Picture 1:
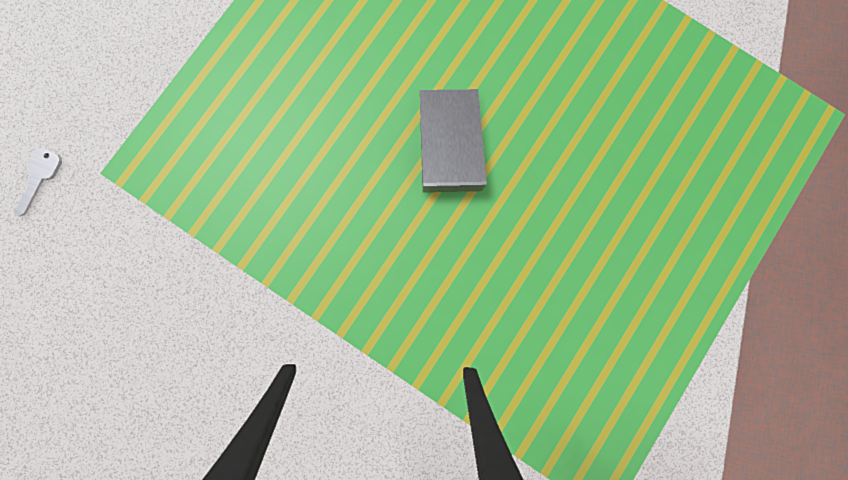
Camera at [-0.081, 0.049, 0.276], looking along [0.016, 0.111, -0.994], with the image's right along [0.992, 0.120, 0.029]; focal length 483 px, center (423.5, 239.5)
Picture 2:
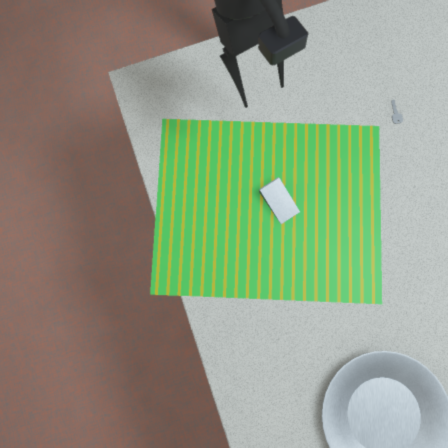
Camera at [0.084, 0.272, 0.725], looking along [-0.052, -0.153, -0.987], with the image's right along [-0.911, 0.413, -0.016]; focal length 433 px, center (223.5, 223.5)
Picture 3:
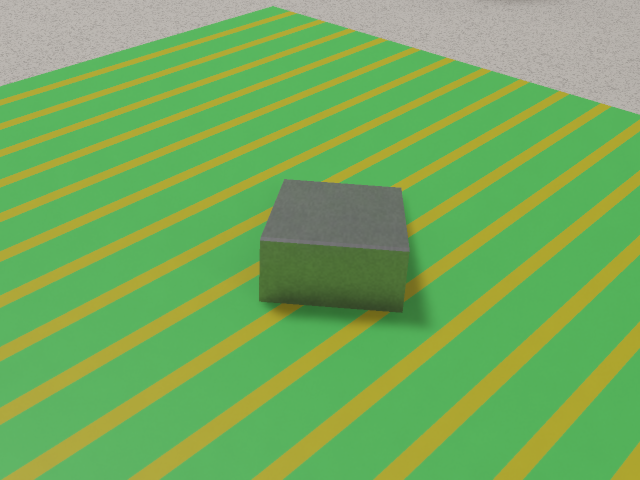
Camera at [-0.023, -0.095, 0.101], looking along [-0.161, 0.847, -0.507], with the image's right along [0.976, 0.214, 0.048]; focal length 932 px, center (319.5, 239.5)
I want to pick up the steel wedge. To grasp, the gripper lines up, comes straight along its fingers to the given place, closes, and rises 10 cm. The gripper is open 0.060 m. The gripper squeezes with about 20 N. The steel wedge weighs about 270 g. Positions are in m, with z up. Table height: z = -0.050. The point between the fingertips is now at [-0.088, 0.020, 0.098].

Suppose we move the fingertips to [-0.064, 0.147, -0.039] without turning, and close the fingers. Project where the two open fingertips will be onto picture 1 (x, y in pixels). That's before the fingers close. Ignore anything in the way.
[407, 148] and [496, 151]

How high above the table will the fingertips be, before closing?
0.011 m

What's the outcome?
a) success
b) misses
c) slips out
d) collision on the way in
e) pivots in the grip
a
